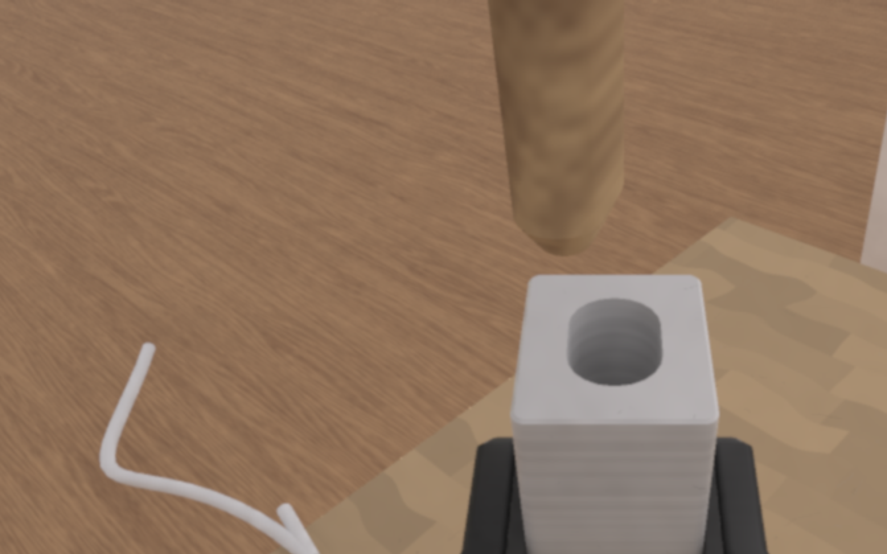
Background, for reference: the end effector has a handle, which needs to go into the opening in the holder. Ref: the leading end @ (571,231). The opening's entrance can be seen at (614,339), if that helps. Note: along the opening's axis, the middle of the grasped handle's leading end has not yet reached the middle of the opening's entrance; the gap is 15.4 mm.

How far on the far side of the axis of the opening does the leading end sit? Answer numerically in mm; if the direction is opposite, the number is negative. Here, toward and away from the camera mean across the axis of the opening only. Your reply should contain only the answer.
-1.7
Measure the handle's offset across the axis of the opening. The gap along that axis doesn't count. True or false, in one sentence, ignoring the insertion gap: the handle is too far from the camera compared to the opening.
False, it is not too far from the camera.
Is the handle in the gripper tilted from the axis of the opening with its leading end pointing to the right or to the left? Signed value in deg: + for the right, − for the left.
1
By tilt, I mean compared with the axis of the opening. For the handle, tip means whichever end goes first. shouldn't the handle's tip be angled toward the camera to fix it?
yes
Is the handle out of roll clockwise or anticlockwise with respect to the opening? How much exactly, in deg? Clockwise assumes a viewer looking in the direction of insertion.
20° clockwise
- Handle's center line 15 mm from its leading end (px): (563,88)
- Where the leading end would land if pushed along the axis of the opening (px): (576,349)
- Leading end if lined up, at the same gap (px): (614,222)
